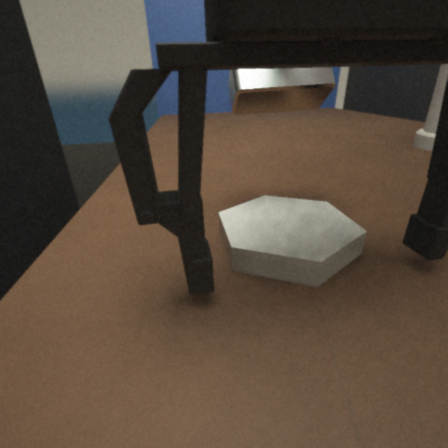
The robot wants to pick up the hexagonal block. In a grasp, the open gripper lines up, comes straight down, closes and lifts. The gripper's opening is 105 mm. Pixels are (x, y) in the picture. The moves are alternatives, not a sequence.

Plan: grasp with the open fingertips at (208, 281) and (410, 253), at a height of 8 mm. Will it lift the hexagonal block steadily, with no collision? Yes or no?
No

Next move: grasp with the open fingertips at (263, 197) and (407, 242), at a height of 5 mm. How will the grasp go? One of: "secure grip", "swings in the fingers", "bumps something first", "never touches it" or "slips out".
slips out

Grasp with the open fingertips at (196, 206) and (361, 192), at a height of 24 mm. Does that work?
No.

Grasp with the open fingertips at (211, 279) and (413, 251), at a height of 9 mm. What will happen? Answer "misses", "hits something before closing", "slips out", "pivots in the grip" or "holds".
slips out

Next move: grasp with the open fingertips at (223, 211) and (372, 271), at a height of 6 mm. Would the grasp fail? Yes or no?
No

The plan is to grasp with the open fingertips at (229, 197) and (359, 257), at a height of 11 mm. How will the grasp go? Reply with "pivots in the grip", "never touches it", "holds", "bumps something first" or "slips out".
holds
